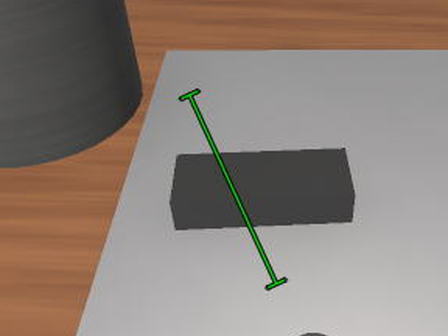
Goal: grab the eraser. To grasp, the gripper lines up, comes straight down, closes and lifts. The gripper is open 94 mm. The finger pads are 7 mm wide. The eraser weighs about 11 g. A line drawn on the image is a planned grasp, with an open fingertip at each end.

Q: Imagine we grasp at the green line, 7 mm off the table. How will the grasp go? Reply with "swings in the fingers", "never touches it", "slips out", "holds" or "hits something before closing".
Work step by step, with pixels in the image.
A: Open fingertips: (189, 94) and (276, 283)
Way in: clear.
The fingers overlap it by 5 mm from their tips.
Width at the pads: 25 mm
Once gripped, the pads press on it about 20° from head-on.
Weight: about 11 g
Center of mass: (262, 187), 10 mm horizontally from the middle of where it's gripped
The pads can hold that.
Answer: holds
